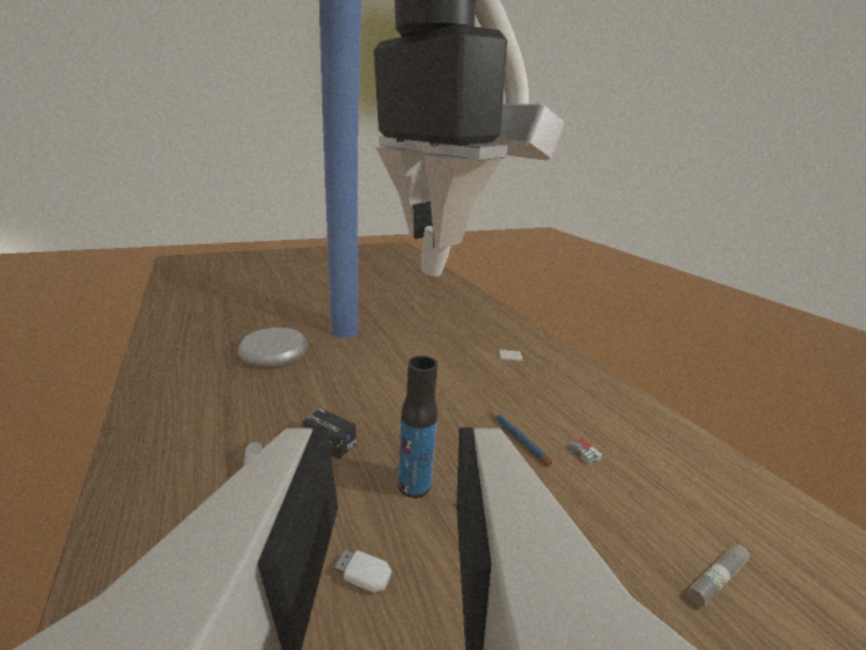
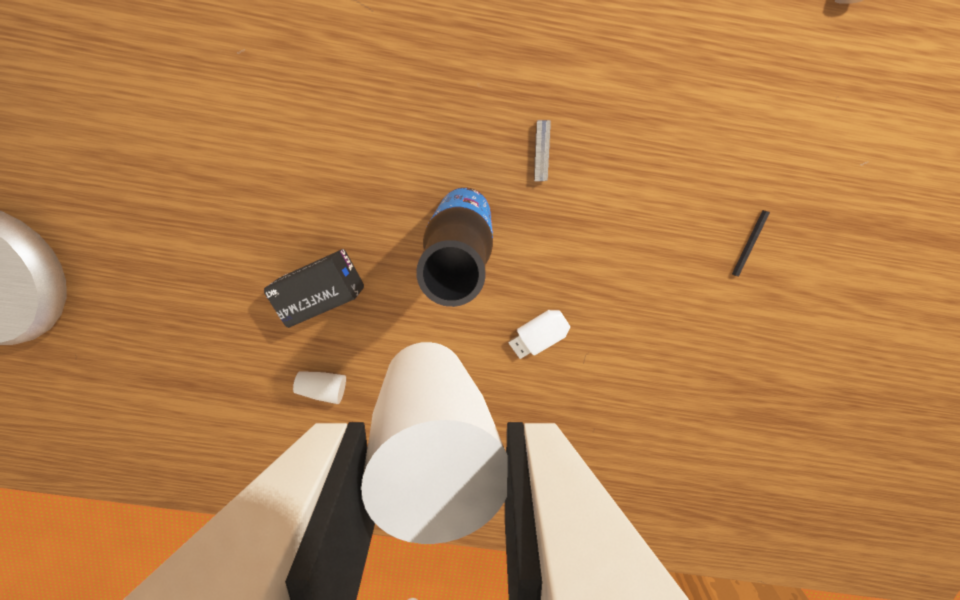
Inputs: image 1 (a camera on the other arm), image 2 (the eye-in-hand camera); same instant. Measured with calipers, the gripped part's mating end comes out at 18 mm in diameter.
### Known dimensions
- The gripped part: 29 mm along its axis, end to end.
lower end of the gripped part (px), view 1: (431, 271)
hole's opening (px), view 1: (423, 363)
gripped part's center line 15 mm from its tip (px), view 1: (435, 251)
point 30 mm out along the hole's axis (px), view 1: (425, 328)
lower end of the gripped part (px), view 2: (425, 377)
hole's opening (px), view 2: (450, 274)
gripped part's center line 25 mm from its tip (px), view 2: (436, 464)
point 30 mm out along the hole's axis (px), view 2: (444, 304)
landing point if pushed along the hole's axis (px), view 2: (450, 269)
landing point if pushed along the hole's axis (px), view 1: (424, 362)

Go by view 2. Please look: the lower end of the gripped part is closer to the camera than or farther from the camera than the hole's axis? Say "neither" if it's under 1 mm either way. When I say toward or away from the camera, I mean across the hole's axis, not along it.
closer

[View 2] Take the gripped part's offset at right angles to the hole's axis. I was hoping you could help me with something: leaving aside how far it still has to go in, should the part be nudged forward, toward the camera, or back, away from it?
back

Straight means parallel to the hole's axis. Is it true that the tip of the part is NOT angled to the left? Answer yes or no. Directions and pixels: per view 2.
no

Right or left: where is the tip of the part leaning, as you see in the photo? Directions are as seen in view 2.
left

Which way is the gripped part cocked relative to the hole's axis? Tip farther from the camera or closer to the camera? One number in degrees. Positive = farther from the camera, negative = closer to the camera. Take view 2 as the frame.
3

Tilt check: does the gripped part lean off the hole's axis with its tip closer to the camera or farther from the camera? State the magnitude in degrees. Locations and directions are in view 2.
farther, 3°

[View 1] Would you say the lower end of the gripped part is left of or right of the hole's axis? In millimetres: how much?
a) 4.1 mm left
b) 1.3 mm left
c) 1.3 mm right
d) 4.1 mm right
c

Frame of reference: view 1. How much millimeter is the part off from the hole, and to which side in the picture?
1.3 mm to the right
